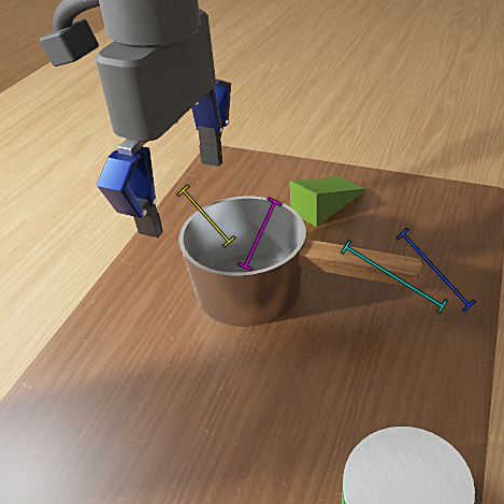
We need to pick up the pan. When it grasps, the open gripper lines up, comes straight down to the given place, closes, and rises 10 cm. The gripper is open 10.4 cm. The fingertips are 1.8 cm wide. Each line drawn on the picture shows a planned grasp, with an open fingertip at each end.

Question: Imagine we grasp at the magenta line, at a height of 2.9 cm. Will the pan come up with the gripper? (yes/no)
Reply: yes
